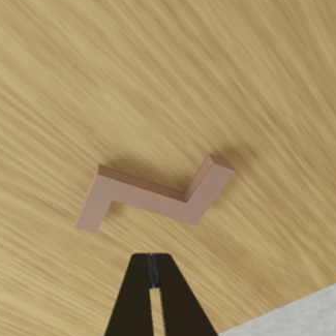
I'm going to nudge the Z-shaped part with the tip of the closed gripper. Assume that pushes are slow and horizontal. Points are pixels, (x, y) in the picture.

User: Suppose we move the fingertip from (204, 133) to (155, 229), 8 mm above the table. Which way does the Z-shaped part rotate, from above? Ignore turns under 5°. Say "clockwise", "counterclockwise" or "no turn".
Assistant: clockwise
